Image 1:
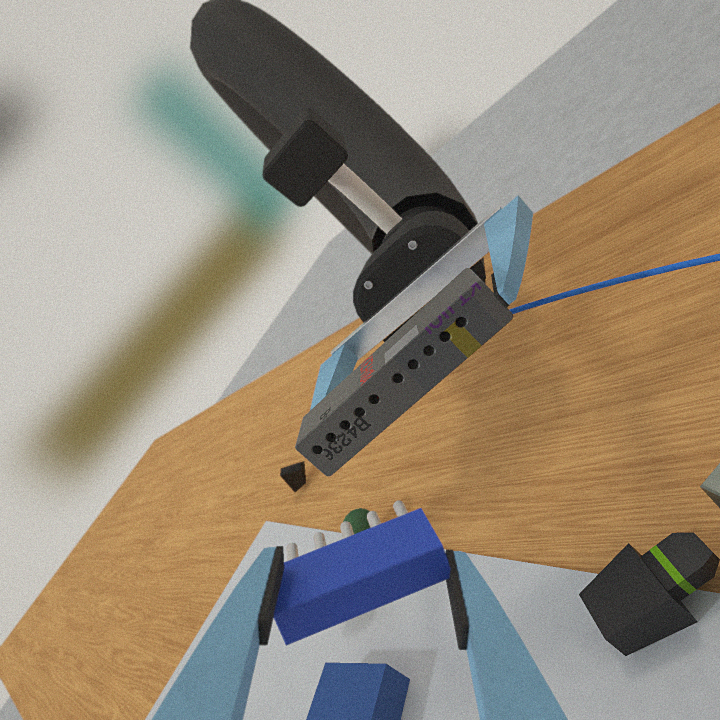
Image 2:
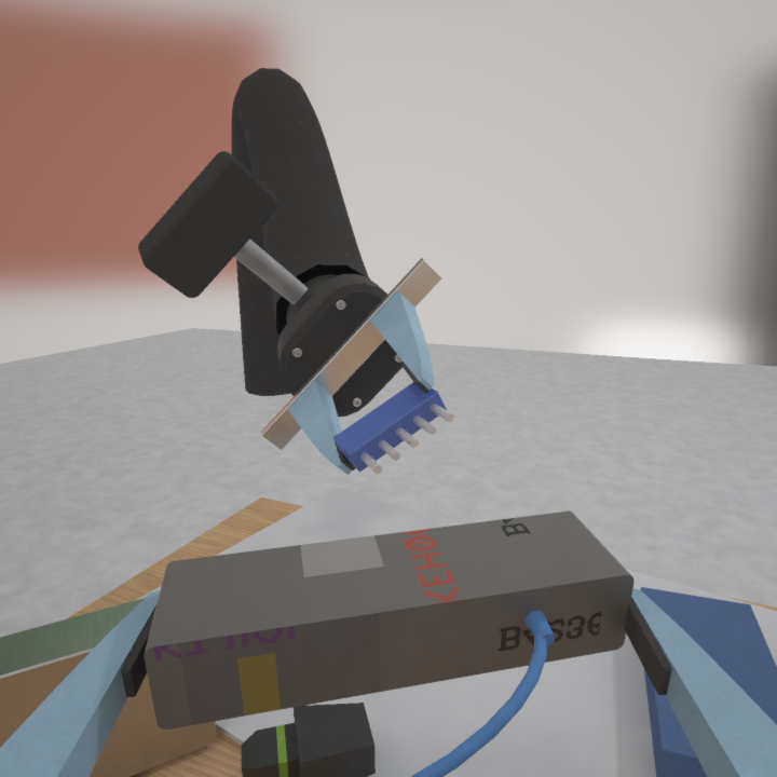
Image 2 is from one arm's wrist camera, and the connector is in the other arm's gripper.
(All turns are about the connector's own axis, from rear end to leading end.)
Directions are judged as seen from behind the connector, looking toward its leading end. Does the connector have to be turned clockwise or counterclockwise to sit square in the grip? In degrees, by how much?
19 deg clockwise

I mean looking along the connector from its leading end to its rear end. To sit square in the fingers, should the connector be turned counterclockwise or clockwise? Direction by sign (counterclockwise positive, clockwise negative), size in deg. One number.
+19

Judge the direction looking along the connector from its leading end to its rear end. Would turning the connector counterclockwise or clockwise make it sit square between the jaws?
counterclockwise

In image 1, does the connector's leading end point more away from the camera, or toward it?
away

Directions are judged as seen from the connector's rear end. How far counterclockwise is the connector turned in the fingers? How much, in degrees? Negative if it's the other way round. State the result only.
+19

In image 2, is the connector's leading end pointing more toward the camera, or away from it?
toward
